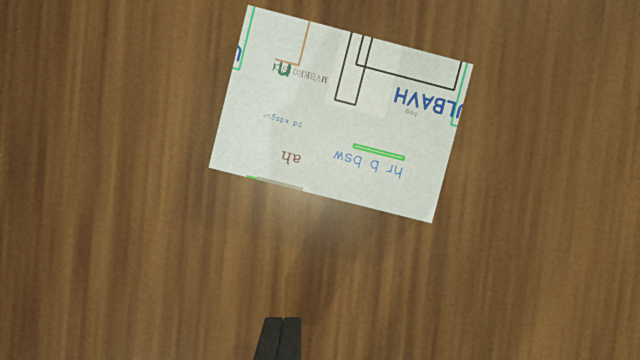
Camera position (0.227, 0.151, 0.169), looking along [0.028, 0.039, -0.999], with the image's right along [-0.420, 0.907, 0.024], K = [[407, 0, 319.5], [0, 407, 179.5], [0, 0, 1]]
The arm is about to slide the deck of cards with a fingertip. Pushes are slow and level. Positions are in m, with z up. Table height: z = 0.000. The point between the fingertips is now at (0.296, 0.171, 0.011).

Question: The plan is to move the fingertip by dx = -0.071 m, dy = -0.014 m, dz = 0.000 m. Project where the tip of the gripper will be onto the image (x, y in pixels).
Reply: (325, 164)

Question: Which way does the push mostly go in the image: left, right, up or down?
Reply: up

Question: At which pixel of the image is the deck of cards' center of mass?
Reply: (339, 118)

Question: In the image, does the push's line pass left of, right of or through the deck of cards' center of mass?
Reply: Through it

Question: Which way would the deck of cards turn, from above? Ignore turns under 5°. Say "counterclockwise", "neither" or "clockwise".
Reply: neither
